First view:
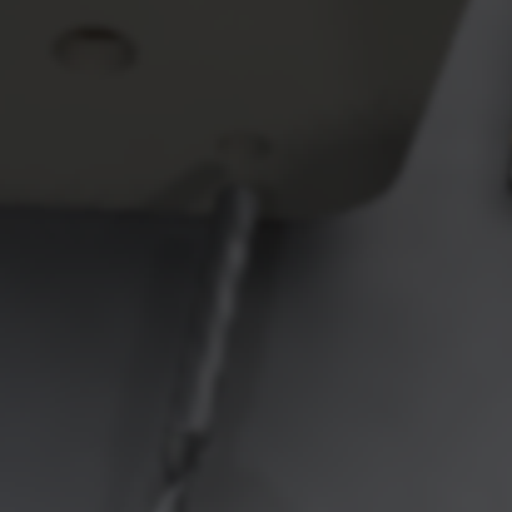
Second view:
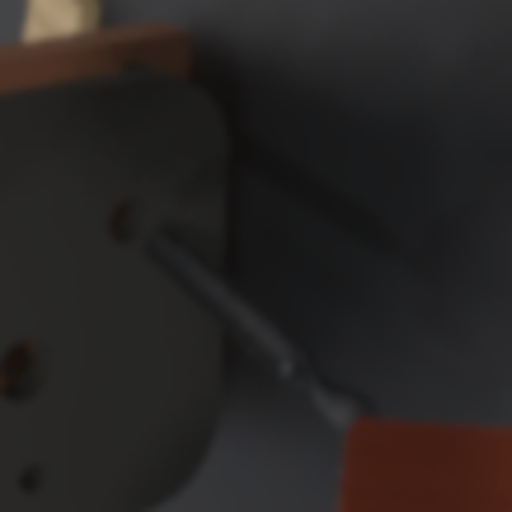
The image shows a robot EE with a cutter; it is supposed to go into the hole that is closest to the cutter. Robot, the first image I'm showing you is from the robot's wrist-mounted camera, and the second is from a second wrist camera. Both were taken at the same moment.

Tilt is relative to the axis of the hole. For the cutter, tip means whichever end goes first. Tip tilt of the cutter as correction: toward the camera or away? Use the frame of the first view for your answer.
As correction, the tip should be tilted 4° toward the camera.

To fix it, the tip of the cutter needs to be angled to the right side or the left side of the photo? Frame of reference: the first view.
It needs to be angled to the left side.
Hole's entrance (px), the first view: (244, 146)
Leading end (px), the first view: (237, 194)
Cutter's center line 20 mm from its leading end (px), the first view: (209, 329)
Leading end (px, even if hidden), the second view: (157, 241)
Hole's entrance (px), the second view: (128, 221)
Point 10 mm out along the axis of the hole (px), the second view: (167, 242)
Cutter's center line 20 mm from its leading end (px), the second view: (235, 310)
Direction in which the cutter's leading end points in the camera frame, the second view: [-0.68, -0.53, 0.51]
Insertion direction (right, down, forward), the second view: [-0.74, -0.39, 0.55]
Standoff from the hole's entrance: 7.5 mm
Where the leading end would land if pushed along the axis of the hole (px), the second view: (128, 226)
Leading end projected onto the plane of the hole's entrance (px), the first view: (238, 146)

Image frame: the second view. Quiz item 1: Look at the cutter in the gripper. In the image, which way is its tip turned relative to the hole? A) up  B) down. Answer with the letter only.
A

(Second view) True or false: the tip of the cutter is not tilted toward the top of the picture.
False
